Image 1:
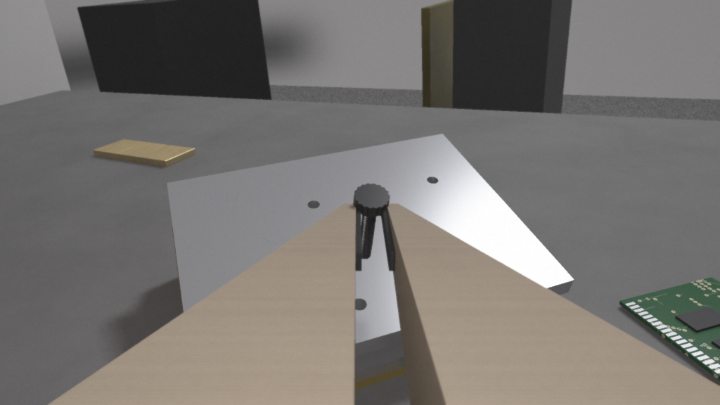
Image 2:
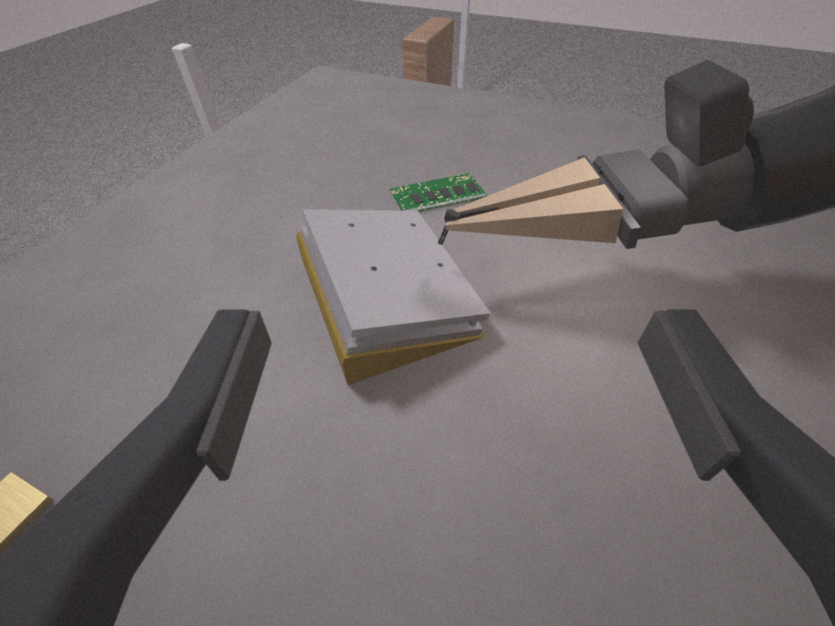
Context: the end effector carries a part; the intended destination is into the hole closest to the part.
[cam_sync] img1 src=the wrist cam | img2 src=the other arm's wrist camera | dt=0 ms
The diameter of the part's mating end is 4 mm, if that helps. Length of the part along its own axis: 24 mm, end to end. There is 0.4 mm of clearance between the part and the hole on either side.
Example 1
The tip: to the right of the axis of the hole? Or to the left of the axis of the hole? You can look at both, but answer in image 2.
Left

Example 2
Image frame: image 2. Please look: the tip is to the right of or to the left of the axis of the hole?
Left

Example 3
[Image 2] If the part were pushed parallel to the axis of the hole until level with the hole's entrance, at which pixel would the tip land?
[433, 262]

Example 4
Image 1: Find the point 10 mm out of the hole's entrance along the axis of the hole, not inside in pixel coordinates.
[360, 282]

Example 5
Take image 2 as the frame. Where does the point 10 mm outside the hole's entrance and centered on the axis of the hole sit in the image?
[444, 253]

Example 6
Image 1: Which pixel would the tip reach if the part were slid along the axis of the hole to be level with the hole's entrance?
[362, 291]

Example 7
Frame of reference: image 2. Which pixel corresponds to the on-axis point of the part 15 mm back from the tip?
[448, 225]

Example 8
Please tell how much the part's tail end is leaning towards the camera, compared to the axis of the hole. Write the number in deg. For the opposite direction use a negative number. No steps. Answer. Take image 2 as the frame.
-4

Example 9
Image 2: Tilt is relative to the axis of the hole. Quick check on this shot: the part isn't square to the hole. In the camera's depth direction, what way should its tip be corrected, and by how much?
Away from the camera, 4°

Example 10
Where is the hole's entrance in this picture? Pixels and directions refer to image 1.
[359, 304]

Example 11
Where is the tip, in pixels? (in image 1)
[364, 254]

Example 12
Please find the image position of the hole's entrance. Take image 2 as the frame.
[440, 264]

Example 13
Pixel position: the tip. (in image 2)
[439, 243]

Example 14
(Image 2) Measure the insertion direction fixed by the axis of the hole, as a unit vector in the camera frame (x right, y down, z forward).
[-0.26, 0.73, 0.64]

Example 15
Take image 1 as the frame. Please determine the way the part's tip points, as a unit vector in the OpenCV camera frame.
[-0.07, 0.72, 0.69]

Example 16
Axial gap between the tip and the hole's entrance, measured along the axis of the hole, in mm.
17 mm

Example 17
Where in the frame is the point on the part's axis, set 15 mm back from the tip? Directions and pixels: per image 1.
[368, 219]
